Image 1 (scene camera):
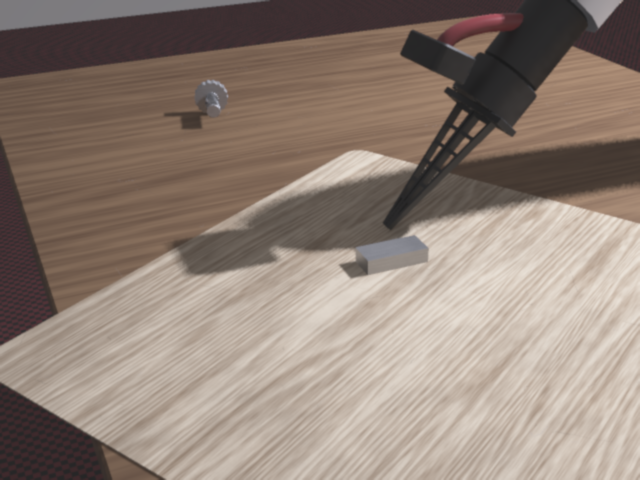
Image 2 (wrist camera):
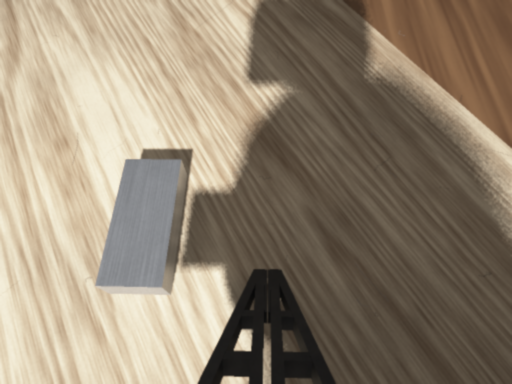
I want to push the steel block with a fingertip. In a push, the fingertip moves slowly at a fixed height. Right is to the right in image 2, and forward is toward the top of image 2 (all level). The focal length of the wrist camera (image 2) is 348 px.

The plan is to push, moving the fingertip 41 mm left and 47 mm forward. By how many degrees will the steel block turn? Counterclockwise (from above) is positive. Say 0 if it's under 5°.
23

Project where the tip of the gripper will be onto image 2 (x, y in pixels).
[173, 171]
